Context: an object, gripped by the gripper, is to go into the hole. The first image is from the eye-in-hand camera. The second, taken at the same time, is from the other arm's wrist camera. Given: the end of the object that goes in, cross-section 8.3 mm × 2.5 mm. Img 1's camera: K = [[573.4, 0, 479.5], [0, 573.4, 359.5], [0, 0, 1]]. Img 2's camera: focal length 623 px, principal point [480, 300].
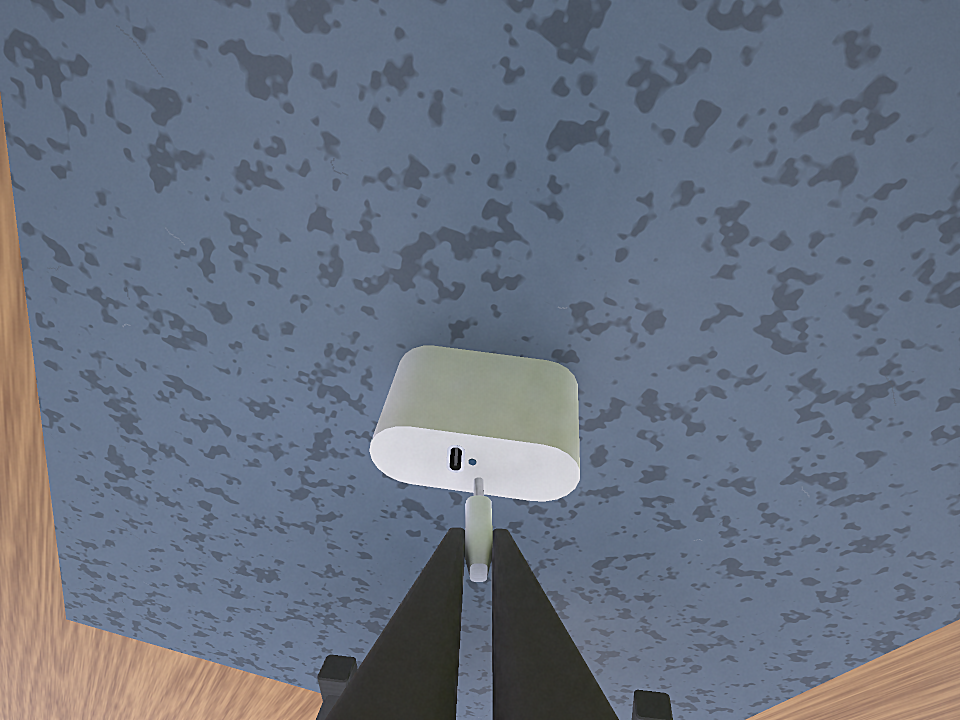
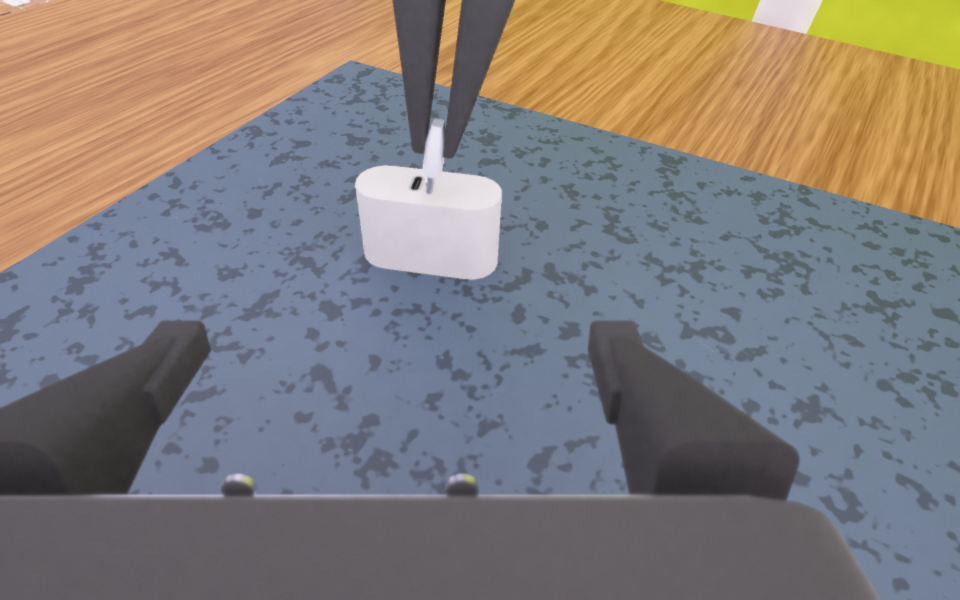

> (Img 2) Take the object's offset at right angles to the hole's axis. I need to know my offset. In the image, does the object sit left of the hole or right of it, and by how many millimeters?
Right of it, 4.7 mm

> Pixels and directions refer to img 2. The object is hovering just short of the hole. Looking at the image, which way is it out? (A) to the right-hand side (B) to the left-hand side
A

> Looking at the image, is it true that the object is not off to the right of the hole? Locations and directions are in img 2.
No

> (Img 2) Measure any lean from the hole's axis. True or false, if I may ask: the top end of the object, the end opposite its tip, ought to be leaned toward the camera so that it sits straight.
True

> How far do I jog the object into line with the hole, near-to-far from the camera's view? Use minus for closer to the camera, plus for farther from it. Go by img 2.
+7.8 mm

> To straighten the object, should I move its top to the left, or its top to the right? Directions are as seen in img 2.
Top to the left

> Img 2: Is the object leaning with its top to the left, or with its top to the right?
Top to the right

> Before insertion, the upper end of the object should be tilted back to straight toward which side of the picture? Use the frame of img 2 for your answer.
Left
